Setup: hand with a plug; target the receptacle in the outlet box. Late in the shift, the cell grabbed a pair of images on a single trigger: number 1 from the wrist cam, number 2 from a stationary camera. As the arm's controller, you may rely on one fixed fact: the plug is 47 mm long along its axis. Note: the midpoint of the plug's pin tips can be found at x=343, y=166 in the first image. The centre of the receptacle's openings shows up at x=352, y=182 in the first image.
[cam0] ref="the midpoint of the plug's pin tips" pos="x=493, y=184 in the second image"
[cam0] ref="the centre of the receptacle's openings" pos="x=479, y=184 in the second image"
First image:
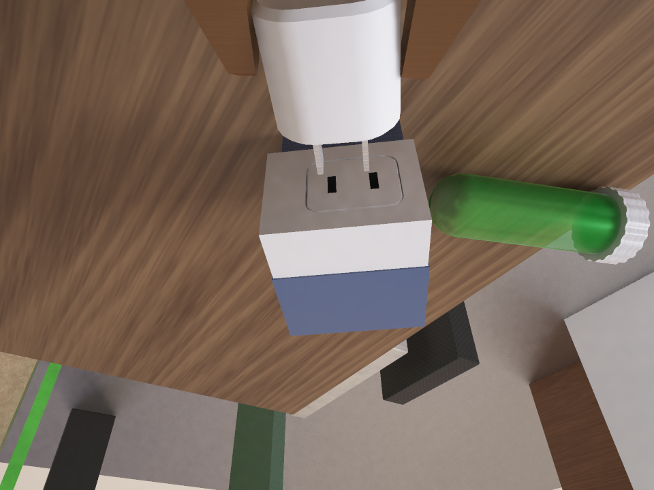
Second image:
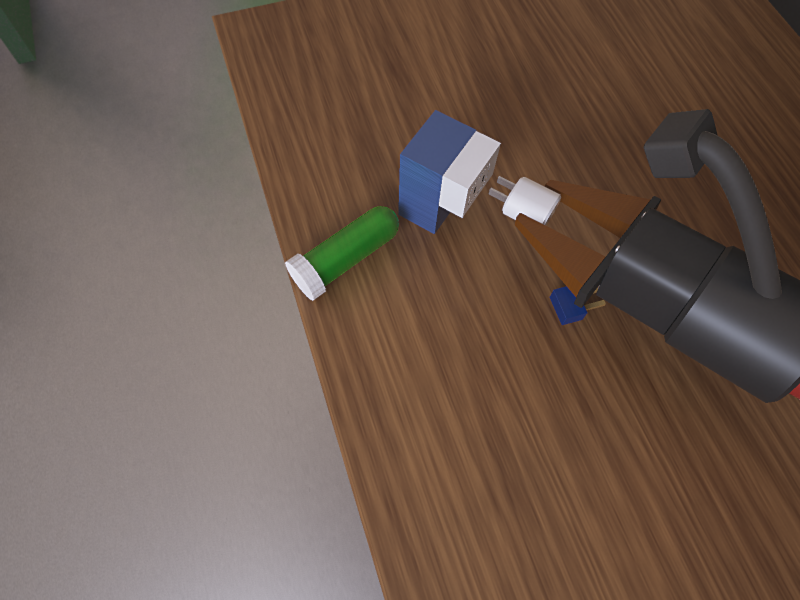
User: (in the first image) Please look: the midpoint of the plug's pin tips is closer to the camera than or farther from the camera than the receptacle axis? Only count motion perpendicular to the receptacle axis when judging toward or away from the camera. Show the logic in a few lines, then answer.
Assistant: The first image: tip at x=343, y=166, receptacle at x=352, y=182
The second image: tip at x=493, y=184, receptacle at x=479, y=184
Let g be the gap along the axis, d the offset away from the first image's camera, and s the offset to the right in the first image
s ≈ -2.2 mm
In the first image it looks 4.7 mm out along the axis: 0.75 g + 0.66 d + 0.01 s = 4.7
In the second image it looks 9.6 mm out along the axis: 0.98 g + 0.16 d - 0.11 s = 9.6
Solving: g = 10.3 mm, d = -4.5 mm
Answer: Closer
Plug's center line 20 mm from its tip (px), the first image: x=336, y=103
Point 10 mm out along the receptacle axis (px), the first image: x=350, y=156
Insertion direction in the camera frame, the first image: [0.11, 0.65, 0.75]
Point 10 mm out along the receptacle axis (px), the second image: x=490, y=190
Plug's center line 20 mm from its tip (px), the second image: x=518, y=197
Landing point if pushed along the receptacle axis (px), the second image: x=481, y=178
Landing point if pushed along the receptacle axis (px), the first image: x=346, y=193
